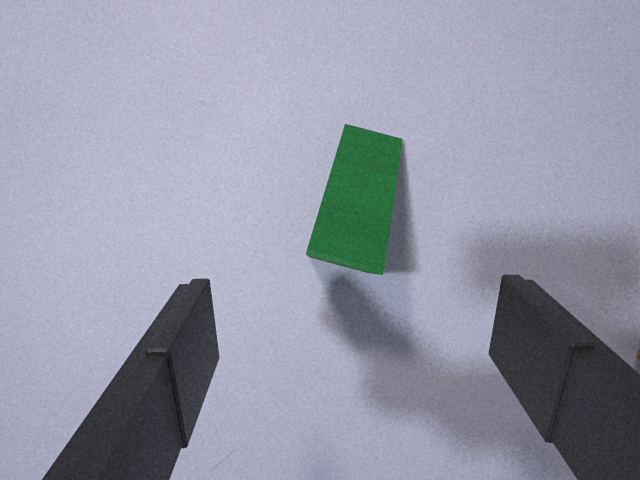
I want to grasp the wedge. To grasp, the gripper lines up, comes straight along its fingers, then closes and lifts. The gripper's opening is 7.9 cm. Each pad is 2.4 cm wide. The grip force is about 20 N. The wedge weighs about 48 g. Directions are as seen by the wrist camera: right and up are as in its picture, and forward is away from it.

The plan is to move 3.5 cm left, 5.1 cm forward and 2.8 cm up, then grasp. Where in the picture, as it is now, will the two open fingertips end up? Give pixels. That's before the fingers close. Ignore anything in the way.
(164, 227) and (355, 224)

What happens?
A finger hits the wedge on the way in.

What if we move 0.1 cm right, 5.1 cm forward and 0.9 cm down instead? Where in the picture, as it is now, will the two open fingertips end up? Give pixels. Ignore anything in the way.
(249, 315) and (440, 312)
